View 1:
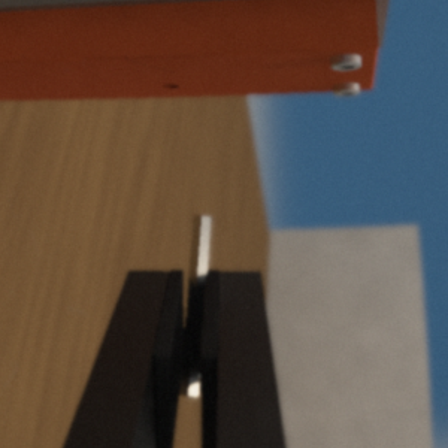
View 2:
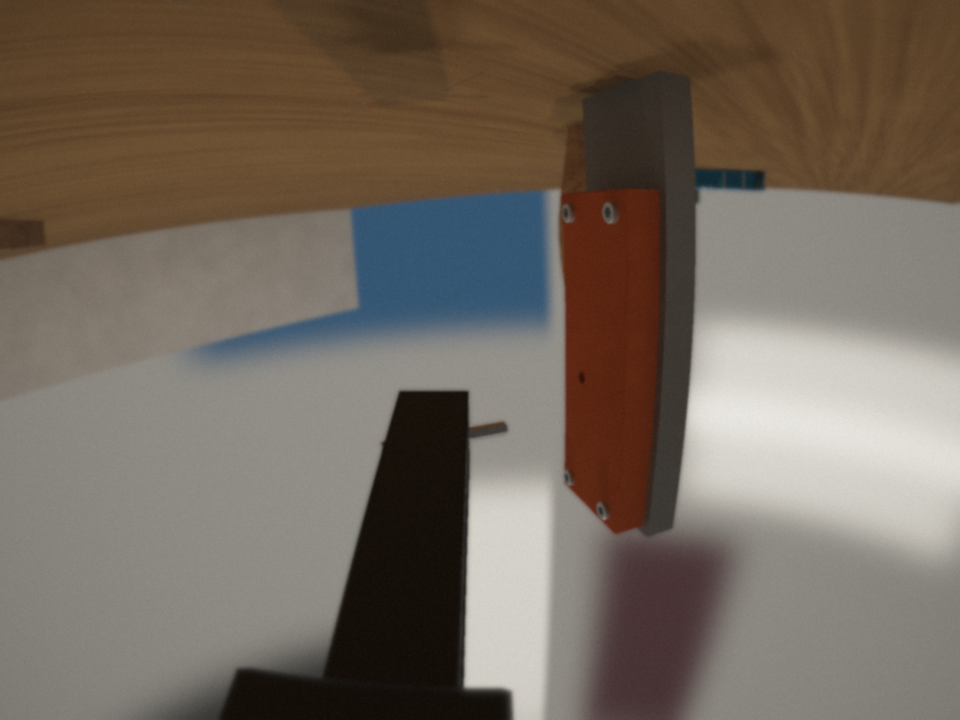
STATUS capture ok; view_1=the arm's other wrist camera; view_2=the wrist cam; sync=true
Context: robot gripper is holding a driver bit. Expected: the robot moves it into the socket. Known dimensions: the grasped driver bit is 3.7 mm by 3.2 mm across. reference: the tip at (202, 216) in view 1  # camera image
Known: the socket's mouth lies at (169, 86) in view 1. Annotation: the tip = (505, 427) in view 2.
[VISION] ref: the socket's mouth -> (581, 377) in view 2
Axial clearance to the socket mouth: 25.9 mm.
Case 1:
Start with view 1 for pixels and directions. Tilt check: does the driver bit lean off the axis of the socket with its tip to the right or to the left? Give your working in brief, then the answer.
Tip at (202, 216)
30 mm back along its center line: (190, 381)
If it were straight, that would be at (201, 380)
The difference has a component of 12.0 px to the left
At about 5.7 px/mm, that's 12.0 / 5.7 = 2.1 mm
Its tail end leans asin(2.1 / 30) = 4° that way, so its tip points to the right
Answer: right
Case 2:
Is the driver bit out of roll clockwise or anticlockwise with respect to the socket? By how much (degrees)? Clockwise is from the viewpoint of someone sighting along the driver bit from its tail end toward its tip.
Hard to tell from this view: somewhere between 15° clockwise and 13° anticlockwise. I'd look again from closer, or from another side.
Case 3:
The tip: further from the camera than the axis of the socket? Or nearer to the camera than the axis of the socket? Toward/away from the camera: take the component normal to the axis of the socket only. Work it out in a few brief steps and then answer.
View 1: tip at (202, 216), socket at (169, 86)
View 2: tip at (505, 427), socket at (581, 377)
Let g be the gap along the axis, d the offset away from view 1's camera, and s the offset to the right in view 1
s ≈ 6.4 mm
In view 1 it looks 23.3 mm out along the axis: 0.98 g + 0.22 d = 23.3
In view 2 it looks 9.8 mm across the axis (down is positive): -0.54 d + 0.84 s = 9.8
Solving: g = 25.6 mm, d = -8.2 mm
Answer: nearer
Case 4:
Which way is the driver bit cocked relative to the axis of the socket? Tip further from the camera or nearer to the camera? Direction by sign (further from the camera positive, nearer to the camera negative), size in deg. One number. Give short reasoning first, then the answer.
Tip at (202, 216)
30 mm back along its center line: (190, 381)
If it were straight, that would be at (201, 380)
The difference has a component of 2.6 px nearer to the camera
At about 0.87 px/mm, that's 2.6 / 0.87 = 3.0 mm
Its tail end leans asin(3.0 / 30) = 6° that way, so its tip points further from the camera
Answer: 6
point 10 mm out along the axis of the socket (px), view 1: (168, 136)
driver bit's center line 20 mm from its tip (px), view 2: (432, 440)
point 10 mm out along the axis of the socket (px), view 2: (549, 382)
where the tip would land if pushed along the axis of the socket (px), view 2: (592, 411)
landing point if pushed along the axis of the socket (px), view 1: (203, 77)
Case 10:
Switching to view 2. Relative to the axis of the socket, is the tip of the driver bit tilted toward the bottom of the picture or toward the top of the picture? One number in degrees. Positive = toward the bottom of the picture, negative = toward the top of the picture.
0
